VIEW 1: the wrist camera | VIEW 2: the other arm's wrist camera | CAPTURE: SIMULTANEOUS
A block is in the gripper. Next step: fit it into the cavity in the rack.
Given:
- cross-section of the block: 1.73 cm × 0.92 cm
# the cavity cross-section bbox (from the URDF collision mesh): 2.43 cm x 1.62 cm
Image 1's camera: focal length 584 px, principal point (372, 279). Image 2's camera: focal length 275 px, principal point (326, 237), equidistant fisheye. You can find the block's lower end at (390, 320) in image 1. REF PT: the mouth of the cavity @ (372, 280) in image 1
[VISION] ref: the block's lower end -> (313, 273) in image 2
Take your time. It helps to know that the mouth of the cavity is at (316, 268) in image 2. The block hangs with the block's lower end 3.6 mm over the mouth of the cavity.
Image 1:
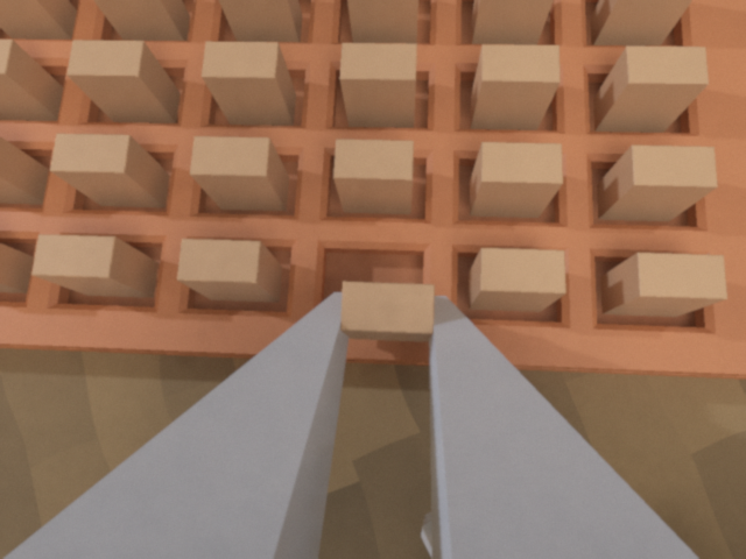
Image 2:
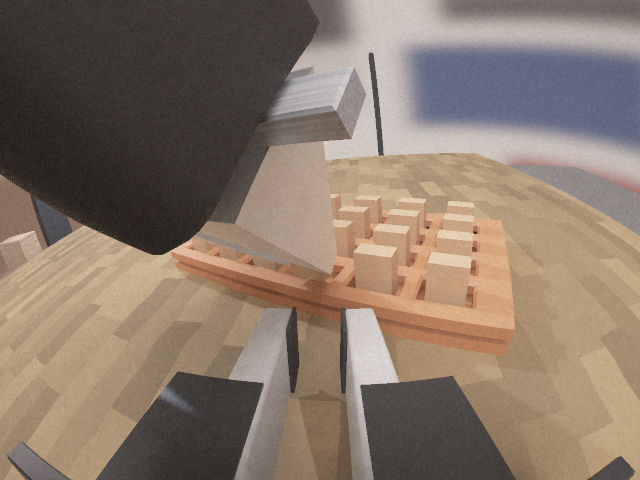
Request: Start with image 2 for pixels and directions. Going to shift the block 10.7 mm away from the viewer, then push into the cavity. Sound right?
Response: Not yet. Swing the block's tail end 2° away from the viewer, pivoting on its lower end. Then make that move, and push it straight in.
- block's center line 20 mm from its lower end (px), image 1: (388, 309)
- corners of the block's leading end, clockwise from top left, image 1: (353, 298), (429, 301), (428, 342), (351, 339)
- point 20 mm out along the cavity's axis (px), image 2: (311, 232)
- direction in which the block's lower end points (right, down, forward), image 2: [0.14, 0.89, 0.44]
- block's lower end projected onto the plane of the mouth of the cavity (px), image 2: (314, 279)
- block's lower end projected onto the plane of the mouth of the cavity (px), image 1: (390, 322)
